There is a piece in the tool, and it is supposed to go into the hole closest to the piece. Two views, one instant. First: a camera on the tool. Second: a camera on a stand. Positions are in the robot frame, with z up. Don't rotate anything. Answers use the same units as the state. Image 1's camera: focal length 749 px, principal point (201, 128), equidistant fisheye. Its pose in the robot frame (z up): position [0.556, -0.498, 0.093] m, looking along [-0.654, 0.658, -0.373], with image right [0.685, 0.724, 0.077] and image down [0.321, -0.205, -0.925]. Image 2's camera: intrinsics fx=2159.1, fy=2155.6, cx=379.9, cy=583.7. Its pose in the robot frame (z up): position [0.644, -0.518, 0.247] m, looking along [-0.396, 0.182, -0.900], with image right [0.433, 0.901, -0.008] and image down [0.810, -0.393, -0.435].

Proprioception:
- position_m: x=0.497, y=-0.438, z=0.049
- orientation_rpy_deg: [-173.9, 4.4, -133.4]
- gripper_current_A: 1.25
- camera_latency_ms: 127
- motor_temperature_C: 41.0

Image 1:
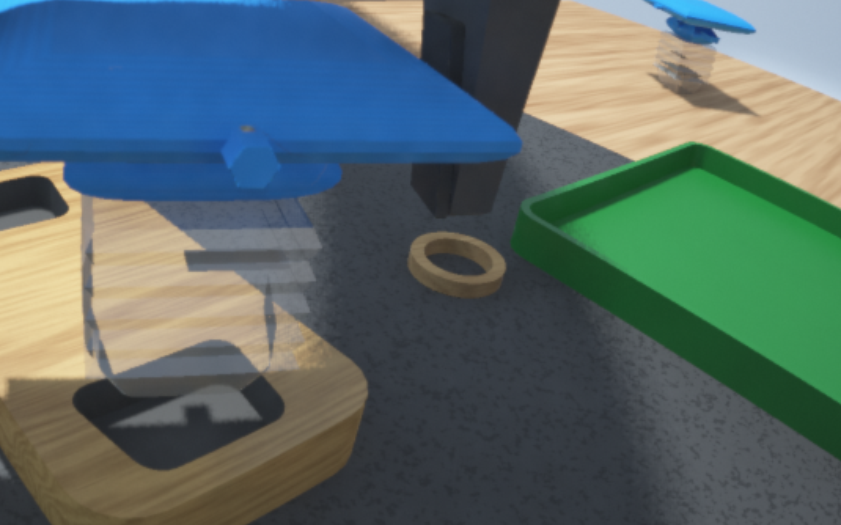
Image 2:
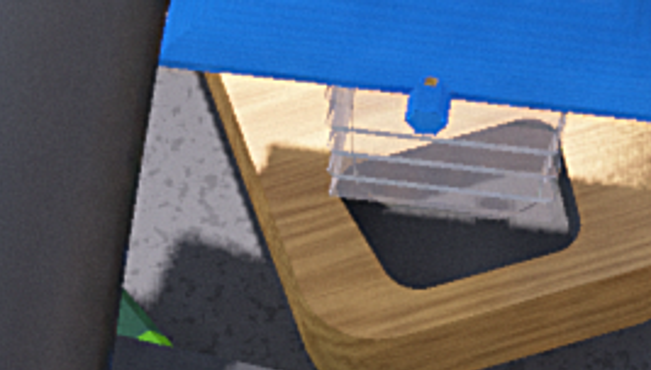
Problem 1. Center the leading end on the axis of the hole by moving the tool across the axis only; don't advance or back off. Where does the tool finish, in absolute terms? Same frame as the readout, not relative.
x=0.497, y=-0.436, z=0.049

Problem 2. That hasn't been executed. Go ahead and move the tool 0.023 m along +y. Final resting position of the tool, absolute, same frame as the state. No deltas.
x=0.497, y=-0.415, z=0.049
